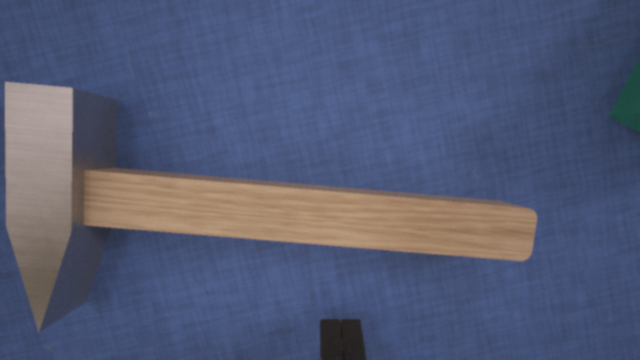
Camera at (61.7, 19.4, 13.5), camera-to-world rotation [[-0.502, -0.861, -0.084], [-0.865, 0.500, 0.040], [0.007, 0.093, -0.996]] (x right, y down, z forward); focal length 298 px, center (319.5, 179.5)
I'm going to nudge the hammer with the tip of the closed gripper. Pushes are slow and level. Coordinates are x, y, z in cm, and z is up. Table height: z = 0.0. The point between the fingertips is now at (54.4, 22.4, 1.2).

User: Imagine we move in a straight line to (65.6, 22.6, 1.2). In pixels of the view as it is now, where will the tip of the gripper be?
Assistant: (199, 109)

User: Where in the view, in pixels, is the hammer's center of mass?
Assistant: (94, 188)

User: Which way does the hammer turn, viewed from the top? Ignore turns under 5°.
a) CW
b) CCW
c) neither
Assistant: b
